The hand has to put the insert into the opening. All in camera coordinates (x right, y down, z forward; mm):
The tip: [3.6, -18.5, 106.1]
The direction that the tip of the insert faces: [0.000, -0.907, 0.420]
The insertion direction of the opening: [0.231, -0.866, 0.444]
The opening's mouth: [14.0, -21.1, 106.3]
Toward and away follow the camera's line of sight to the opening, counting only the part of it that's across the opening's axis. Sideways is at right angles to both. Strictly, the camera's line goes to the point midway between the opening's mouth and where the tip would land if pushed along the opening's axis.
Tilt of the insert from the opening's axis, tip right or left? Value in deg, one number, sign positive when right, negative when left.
-13

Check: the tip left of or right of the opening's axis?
Left

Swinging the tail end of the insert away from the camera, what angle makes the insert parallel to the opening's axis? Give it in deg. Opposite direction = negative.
-1

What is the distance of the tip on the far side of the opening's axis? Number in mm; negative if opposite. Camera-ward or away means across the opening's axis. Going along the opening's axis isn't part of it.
2
